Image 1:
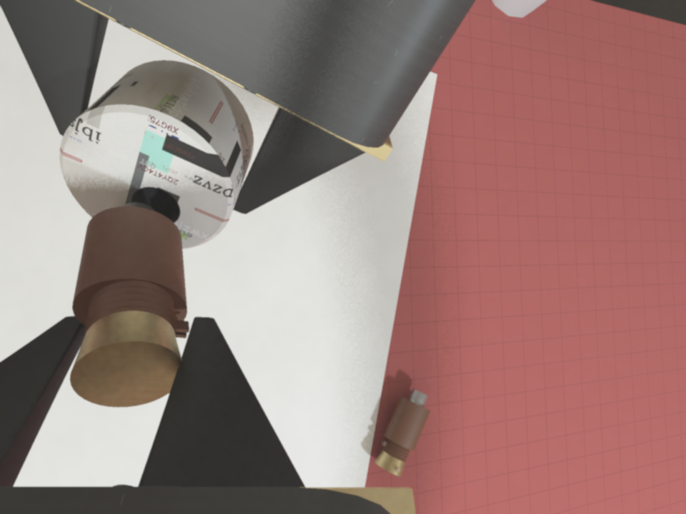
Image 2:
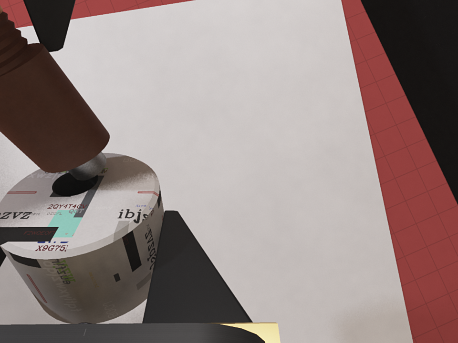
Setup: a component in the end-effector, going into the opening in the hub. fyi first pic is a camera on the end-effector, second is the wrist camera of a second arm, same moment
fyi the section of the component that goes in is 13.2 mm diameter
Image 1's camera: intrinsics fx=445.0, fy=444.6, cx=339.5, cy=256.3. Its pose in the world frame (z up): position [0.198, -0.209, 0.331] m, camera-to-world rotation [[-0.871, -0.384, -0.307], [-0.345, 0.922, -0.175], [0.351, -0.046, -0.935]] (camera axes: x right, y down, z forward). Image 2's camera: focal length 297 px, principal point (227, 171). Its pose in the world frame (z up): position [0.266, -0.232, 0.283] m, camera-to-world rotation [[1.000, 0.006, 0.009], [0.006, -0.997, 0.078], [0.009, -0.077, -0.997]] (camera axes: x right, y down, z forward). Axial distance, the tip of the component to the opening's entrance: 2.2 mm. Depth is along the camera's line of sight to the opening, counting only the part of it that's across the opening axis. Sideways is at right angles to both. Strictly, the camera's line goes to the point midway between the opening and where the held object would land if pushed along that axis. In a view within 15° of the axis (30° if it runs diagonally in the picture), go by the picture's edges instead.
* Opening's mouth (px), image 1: (156, 207)
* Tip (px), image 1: (137, 218)
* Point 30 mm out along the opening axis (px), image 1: (119, 269)
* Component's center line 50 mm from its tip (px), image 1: (131, 331)
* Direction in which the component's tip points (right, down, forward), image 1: [-0.30, -0.62, 0.72]
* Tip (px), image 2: (91, 167)
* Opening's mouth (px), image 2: (75, 182)
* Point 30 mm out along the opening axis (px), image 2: (46, 105)
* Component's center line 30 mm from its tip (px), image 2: (32, 102)
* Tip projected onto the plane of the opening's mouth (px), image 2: (92, 172)
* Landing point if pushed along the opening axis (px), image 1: (139, 214)
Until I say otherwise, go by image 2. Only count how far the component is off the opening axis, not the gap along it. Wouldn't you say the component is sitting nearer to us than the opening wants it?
No
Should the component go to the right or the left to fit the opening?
It should go to the left.
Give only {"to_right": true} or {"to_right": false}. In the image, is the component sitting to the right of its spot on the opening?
{"to_right": true}
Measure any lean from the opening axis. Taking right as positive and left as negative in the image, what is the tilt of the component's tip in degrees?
19°
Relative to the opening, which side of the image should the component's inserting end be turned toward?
Left
